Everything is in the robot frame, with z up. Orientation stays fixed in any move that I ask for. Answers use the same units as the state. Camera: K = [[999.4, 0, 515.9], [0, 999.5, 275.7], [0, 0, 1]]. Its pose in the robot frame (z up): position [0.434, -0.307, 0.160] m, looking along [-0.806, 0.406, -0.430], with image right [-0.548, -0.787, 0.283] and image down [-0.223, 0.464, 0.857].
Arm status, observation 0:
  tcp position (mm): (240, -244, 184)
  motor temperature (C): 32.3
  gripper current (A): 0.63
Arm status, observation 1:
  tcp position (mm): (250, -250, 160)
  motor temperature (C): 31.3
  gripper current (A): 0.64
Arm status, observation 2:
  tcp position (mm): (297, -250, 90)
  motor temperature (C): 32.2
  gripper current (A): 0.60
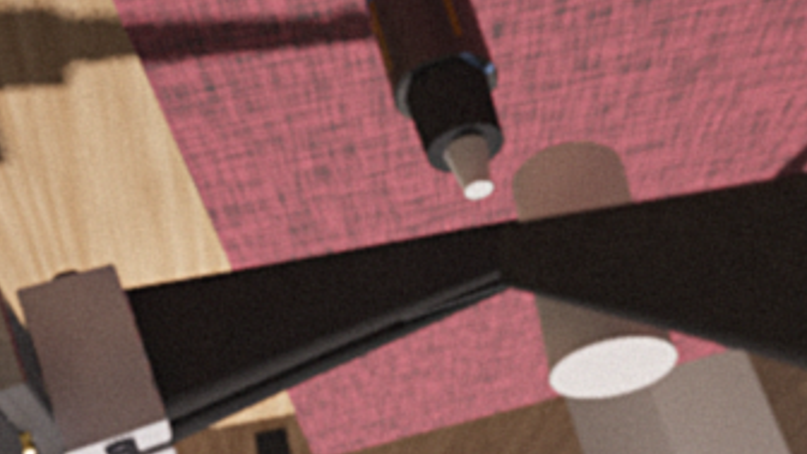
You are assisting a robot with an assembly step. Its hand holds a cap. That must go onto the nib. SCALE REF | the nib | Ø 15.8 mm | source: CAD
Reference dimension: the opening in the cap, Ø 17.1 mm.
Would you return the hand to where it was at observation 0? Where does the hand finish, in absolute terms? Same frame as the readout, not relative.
(240, -244, 184)
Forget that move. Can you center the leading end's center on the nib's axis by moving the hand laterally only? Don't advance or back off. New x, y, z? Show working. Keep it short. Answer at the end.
Now at (297, -250, 90)
Move by (6, 14, 0)
x: 297 + 6 = 303
y: -250 + 14 = -236
z: 90 + 0 = 90
Answer: (303, -236, 90)
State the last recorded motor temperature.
32.2 C
